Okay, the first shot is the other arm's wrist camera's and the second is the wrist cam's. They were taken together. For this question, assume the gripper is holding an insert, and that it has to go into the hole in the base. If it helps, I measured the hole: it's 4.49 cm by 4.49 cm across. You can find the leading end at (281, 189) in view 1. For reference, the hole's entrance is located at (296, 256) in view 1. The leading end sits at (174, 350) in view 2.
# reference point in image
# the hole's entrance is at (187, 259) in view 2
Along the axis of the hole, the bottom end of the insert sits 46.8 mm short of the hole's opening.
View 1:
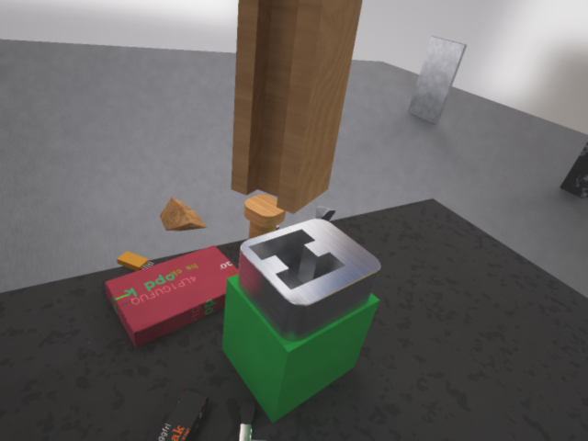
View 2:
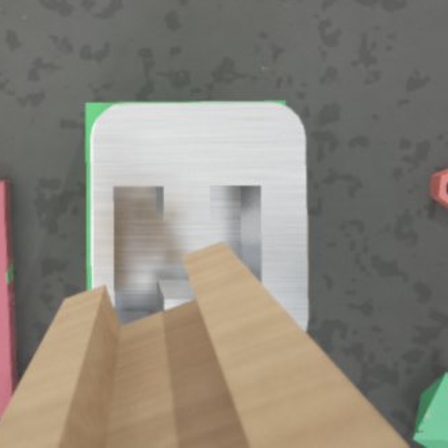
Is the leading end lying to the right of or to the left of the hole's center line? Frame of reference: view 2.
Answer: Left
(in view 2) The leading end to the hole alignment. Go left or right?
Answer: Right
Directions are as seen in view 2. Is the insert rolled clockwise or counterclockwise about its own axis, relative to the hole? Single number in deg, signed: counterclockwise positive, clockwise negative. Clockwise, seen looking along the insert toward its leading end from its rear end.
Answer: 21
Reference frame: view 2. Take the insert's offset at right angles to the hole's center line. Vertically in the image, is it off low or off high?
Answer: Low
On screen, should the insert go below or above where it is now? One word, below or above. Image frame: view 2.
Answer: above
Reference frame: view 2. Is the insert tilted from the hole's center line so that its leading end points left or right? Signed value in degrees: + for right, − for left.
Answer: 3
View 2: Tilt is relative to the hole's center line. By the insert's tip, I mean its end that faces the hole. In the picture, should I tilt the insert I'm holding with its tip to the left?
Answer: Yes
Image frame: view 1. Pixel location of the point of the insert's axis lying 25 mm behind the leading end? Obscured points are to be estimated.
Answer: (286, 146)
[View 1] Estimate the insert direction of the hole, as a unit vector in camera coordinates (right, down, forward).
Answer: [-0.15, 0.83, 0.54]
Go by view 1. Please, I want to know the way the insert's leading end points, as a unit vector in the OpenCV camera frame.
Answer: [-0.12, 0.86, 0.50]
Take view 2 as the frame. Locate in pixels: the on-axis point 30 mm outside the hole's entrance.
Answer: (202, 279)
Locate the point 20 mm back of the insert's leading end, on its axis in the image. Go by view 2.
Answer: (178, 380)
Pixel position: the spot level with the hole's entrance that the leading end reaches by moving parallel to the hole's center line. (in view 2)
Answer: (157, 302)
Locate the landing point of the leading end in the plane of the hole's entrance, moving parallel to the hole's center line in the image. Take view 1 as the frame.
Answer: (271, 254)
